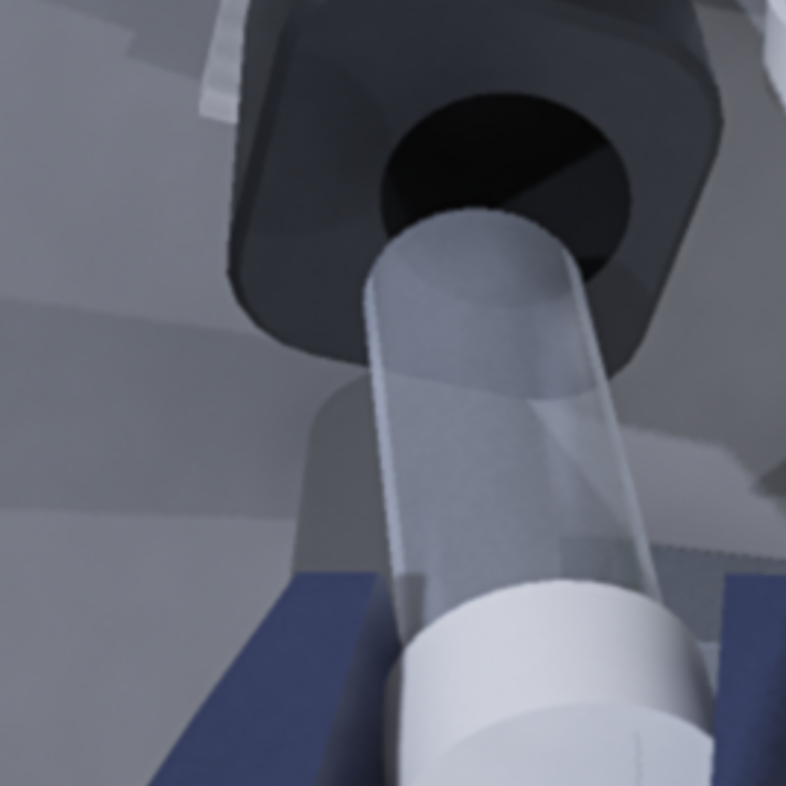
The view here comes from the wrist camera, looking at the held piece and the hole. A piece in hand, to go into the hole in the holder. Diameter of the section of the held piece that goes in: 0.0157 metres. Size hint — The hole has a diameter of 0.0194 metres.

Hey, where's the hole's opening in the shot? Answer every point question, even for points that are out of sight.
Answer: (507, 204)
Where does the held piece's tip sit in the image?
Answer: (474, 295)
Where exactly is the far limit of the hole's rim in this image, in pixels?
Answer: (517, 307)
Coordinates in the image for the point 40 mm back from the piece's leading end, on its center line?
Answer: (540, 666)
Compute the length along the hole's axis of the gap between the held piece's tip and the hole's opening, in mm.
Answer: 11.3 mm
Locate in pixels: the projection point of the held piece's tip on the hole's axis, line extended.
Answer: (517, 283)
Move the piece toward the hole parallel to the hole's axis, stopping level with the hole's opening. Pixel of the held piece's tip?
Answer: (466, 215)
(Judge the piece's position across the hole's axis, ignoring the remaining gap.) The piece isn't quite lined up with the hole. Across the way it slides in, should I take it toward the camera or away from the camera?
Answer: toward
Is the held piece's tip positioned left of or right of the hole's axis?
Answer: Left
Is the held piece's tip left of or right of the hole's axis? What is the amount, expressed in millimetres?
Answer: Left, 3.2 mm
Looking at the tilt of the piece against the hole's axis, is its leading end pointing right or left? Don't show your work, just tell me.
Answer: Left
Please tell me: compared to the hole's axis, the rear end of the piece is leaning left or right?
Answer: Right
